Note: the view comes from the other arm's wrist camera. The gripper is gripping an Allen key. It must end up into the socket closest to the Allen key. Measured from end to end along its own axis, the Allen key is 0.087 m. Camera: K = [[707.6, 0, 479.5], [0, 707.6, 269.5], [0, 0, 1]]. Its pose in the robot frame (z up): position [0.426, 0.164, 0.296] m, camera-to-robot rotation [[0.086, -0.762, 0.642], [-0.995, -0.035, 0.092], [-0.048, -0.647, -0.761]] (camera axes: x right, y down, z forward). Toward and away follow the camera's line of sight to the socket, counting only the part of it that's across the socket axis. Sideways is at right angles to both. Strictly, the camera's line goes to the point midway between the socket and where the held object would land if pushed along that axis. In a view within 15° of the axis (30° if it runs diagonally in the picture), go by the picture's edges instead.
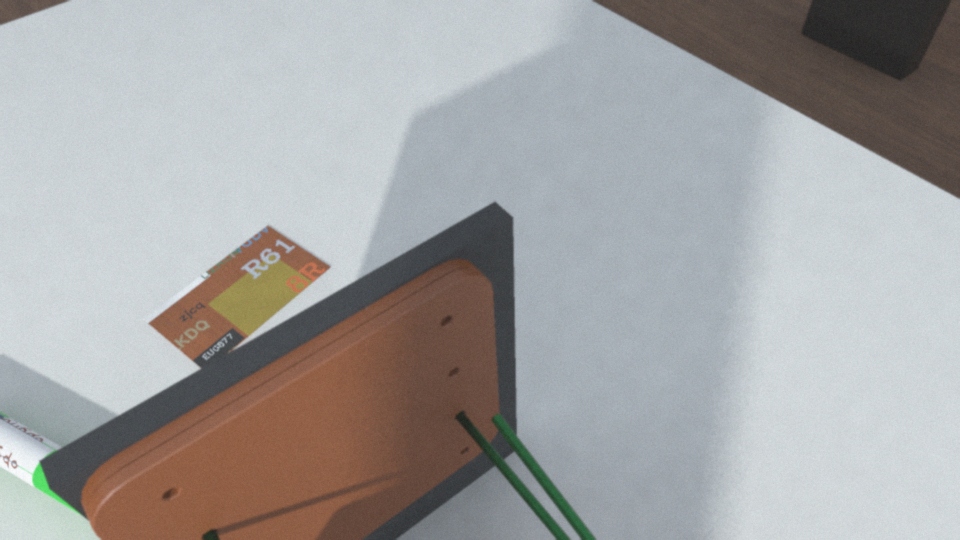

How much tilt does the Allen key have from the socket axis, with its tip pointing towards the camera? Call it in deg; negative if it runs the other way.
10

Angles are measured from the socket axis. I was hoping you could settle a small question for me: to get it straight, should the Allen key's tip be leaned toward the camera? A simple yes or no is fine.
No

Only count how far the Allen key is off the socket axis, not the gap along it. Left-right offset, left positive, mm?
-0.7 mm

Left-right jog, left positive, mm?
0.7 mm

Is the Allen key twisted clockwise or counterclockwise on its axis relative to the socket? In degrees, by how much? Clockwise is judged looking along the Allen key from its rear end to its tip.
Can't tell exactly from this view: probably between 27° clockwise and 12° counterclockwise. I'd look again from closer, or from another side.

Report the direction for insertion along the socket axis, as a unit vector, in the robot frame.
[0.74, 0.67, 0.00]

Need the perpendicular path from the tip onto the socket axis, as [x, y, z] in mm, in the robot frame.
[-0.5, 0.5, -0.2]
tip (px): (495, 416)
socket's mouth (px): (453, 373)
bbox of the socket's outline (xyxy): [448, 368, 459, 377]
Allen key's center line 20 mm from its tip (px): (536, 471)
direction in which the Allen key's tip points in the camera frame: [-0.59, -0.71, 0.39]
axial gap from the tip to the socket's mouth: 20.2 mm
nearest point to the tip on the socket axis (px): (493, 418)
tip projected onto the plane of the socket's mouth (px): (455, 371)
